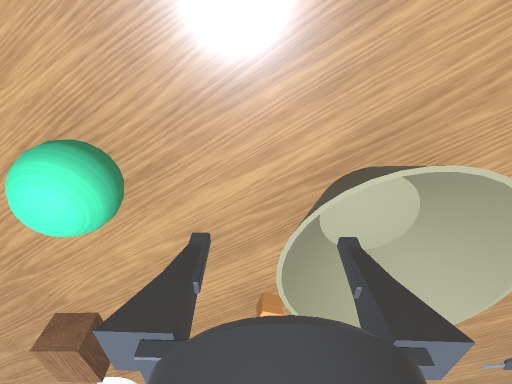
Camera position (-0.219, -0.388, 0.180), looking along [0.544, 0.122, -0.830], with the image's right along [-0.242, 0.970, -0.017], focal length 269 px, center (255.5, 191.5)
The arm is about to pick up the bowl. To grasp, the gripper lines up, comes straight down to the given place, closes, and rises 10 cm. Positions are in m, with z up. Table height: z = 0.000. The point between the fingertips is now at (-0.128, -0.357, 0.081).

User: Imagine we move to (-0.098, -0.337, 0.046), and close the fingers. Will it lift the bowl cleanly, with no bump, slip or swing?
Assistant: No.

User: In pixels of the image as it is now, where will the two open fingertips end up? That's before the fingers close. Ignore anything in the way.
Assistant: (241, 238) and (335, 241)

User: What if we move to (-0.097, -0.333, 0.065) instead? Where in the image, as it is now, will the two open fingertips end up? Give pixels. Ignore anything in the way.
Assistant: (245, 262) and (347, 265)

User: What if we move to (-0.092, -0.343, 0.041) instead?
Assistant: (231, 239) and (321, 242)

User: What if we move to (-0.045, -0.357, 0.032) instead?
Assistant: (204, 268) and (282, 270)

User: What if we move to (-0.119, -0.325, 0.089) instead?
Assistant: (267, 272) and (392, 276)
